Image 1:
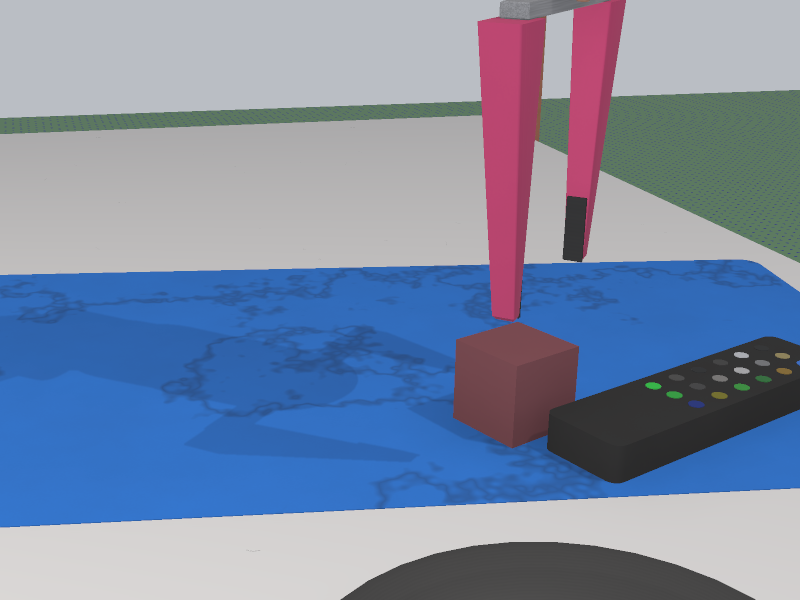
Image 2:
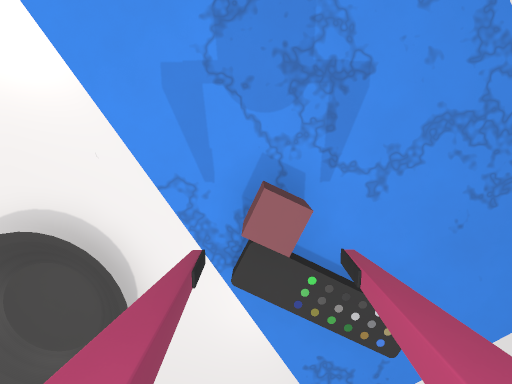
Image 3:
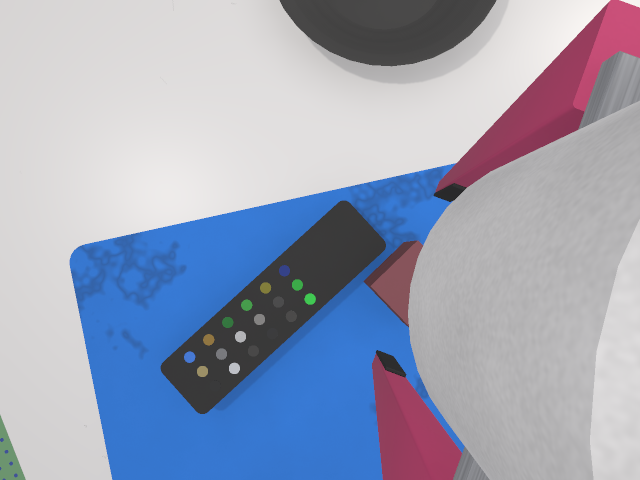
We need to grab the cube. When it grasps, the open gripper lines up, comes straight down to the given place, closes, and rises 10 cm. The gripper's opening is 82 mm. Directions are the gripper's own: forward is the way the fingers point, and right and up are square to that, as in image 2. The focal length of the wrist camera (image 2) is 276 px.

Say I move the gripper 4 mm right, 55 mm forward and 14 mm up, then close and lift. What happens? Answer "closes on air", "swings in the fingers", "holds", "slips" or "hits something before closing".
holds

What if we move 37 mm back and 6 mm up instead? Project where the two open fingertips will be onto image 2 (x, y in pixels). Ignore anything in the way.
(190, 277) and (364, 276)

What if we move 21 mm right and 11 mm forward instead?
(241, 249) and (367, 248)

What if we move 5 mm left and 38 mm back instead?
(181, 288) and (354, 288)

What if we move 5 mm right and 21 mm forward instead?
(218, 243) and (338, 242)
